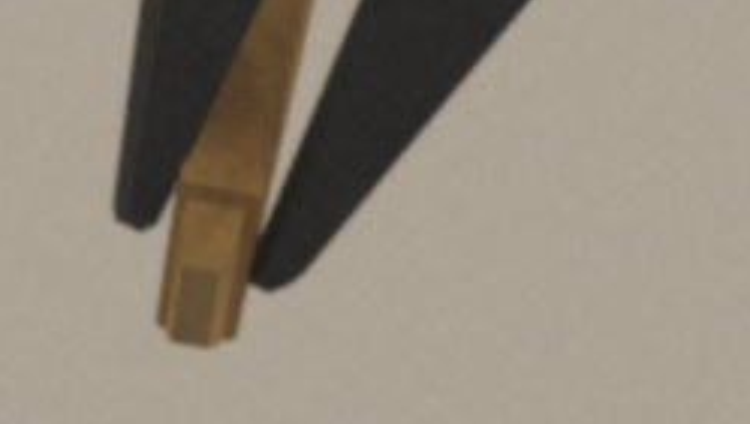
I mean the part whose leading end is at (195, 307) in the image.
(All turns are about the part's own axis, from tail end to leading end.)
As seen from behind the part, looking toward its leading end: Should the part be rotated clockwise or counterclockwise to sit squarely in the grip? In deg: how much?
19 degrees counterclockwise

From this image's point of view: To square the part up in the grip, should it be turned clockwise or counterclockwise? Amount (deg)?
19 degrees clockwise

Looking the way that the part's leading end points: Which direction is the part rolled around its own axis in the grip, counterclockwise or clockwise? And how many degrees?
19 degrees clockwise

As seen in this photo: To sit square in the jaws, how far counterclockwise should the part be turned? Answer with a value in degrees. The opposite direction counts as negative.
-19
